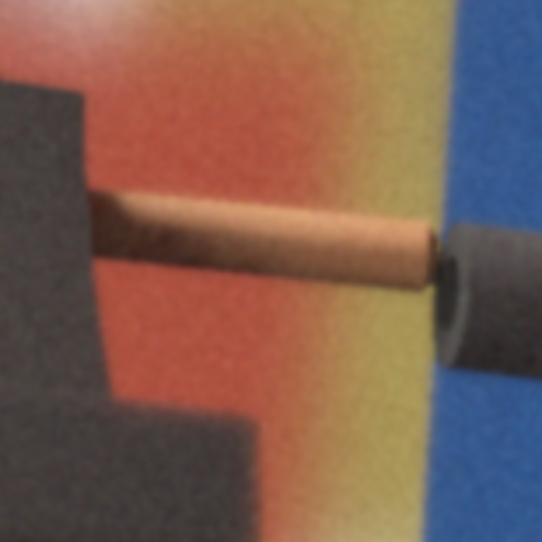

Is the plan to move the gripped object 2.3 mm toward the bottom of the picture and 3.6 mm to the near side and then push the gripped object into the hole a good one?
Not yet. Swing the gripped object's rear end 8° to the near side, pivoting on its leading end. Then make that move, and slide it straight in.
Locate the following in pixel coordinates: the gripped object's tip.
x=435, y=258
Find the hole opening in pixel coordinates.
x=449, y=294
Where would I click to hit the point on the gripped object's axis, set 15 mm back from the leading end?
x=225, y=237
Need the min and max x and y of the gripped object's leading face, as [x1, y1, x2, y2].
[432, 234, 438, 283]
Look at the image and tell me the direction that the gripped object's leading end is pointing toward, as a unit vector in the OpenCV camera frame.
[0.99, 0.09, -0.04]
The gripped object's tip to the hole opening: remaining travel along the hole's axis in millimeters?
0.4 mm
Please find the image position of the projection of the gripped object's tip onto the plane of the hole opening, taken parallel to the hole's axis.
x=440, y=259
